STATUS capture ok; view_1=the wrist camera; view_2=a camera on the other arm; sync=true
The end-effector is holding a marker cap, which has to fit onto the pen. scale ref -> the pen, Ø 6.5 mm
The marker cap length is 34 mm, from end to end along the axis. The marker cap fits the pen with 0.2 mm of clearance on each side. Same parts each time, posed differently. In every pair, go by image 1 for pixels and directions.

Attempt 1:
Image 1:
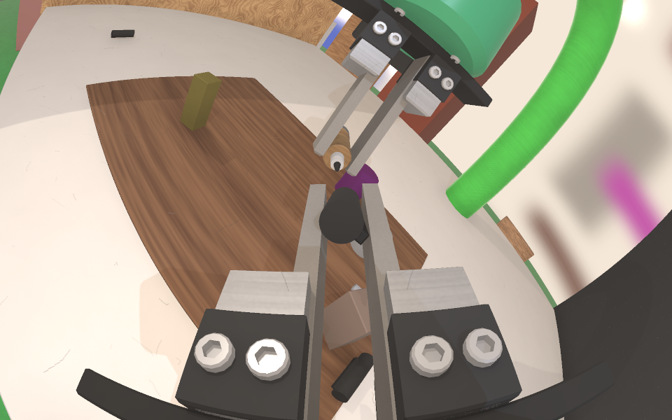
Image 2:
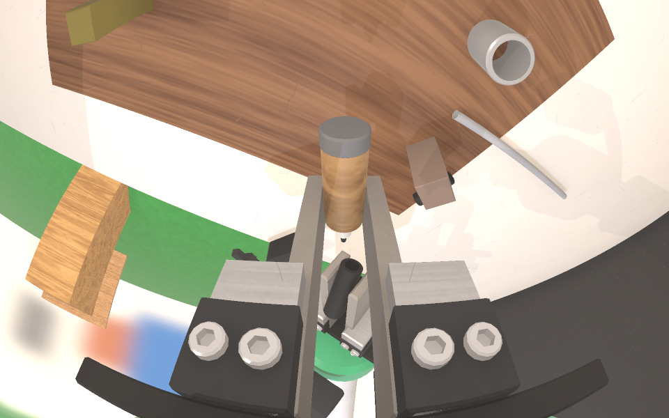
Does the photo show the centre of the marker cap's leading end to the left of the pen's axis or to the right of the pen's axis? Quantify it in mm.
Right, 2.8 mm

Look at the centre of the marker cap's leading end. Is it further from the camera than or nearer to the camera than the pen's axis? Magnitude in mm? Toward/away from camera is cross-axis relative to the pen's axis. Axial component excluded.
Further, 3.2 mm

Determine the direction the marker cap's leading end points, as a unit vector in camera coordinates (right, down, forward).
[0.05, -0.20, 0.98]

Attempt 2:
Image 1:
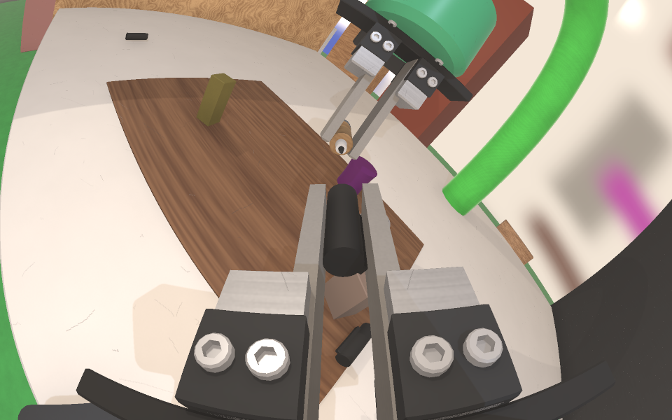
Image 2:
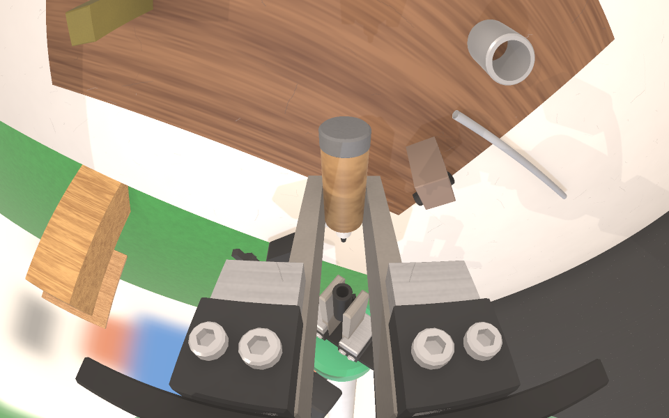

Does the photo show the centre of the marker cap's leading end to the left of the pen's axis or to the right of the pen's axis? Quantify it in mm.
0.0 mm

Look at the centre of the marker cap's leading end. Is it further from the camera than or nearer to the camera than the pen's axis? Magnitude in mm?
0.0 mm

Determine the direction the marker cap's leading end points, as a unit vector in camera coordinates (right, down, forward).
[0.01, -0.56, 0.83]
